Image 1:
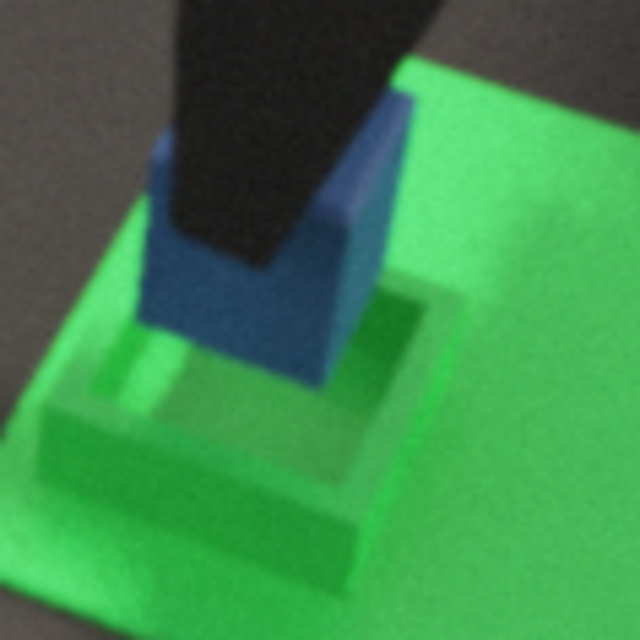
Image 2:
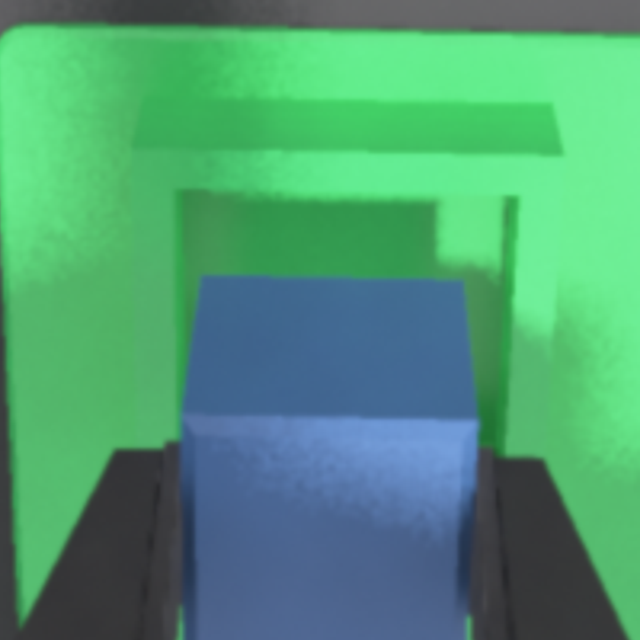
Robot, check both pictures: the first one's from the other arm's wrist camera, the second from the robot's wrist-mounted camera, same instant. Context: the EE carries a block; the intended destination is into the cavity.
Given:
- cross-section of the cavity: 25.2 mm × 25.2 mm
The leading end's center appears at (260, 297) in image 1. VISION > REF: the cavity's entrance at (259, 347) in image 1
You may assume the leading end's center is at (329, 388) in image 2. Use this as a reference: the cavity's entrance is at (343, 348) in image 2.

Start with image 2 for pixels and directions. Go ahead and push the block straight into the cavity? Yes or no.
Yes. It's lined up and straight, so slide it straight in.
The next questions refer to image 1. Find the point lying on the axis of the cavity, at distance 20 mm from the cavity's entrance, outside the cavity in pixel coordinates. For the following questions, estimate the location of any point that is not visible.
(283, 201)
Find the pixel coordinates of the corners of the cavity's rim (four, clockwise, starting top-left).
(185, 216), (429, 304), (341, 489), (84, 391)
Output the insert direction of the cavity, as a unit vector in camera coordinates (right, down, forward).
[0.00, 0.73, 0.68]
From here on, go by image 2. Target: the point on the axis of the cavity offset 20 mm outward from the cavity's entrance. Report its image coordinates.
(341, 476)
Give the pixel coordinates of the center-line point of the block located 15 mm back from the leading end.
(327, 489)
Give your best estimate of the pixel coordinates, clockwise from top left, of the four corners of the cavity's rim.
(173, 188), (520, 195), (502, 498), (177, 492)
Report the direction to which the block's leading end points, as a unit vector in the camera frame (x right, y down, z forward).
[0.03, -0.43, 0.90]
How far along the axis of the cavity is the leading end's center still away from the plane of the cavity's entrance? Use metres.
0.0077 m
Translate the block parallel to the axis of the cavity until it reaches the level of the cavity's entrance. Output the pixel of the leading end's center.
(330, 342)
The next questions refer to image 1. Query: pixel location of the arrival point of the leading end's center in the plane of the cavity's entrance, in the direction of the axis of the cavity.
(251, 352)
